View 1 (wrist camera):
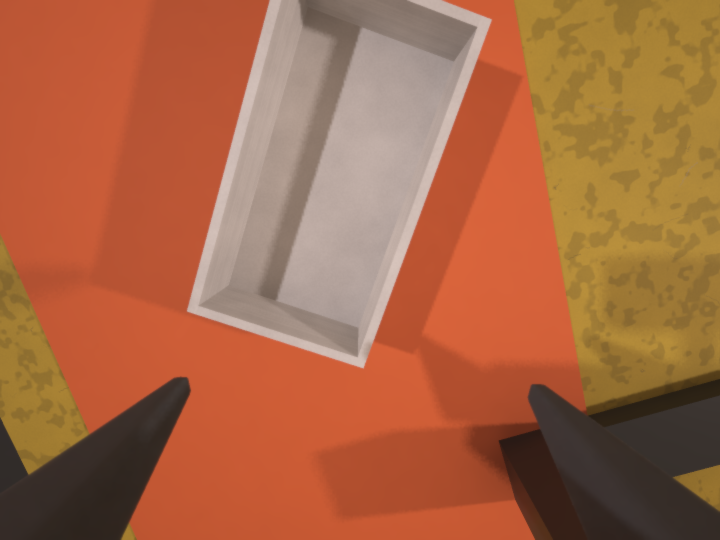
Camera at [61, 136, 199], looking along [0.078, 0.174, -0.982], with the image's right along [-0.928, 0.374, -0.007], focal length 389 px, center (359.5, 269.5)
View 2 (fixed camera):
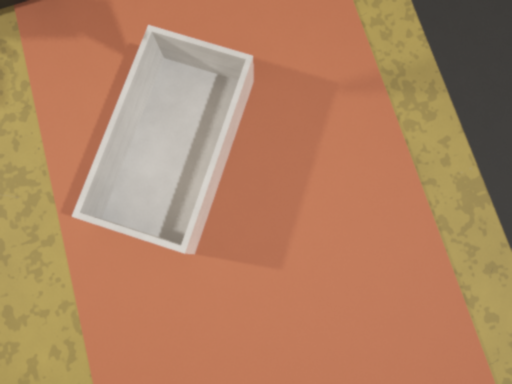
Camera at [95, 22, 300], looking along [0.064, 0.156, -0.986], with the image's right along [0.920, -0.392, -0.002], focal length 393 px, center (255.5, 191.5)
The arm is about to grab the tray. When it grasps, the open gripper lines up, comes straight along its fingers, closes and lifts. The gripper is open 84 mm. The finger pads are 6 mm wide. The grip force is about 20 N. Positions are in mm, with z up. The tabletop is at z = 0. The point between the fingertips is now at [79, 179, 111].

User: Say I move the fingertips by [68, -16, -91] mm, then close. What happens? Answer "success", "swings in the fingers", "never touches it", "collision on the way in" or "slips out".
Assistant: collision on the way in
